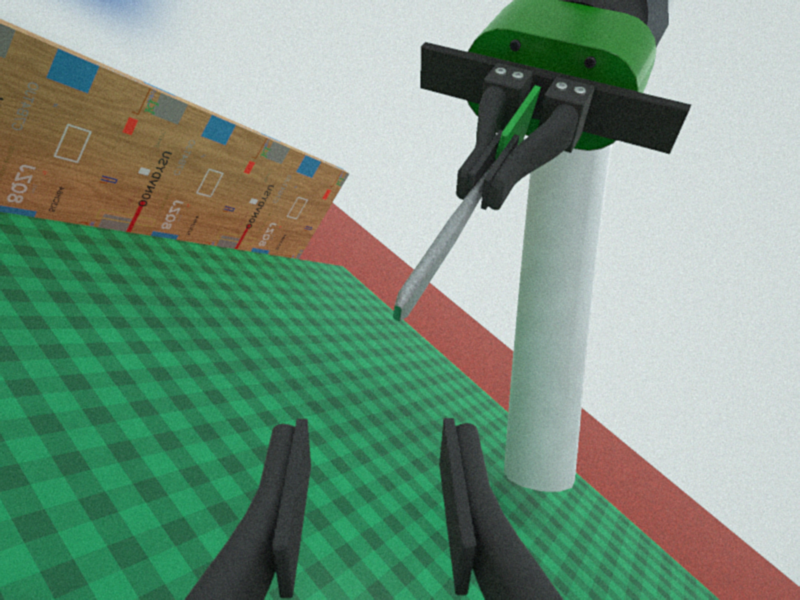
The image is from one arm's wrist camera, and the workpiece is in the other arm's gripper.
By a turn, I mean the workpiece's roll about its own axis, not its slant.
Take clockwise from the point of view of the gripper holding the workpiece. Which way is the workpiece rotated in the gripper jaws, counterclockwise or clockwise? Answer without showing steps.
Counterclockwise

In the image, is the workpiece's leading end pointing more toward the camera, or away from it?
Toward
